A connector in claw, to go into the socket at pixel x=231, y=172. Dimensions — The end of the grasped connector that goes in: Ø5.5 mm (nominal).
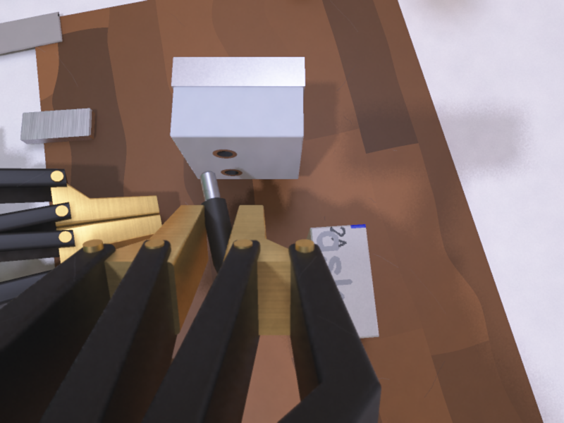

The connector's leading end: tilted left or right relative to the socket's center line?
Left
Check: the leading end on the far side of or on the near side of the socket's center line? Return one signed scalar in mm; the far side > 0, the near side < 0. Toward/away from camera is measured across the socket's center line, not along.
-29
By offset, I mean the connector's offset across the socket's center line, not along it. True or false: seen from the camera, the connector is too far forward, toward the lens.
True
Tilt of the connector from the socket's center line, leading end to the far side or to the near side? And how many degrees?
3° to the far side
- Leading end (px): (207, 173)
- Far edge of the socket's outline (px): (231, 174)
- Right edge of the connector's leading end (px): (212, 172)
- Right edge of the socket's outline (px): (238, 172)
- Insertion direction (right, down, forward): [0.00, -0.97, 0.24]
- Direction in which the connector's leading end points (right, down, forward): [-0.24, -0.94, 0.24]
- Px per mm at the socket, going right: 2.3
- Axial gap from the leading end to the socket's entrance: 11 mm
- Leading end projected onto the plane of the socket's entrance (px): (208, 144)
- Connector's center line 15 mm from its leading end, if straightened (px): (205, 214)
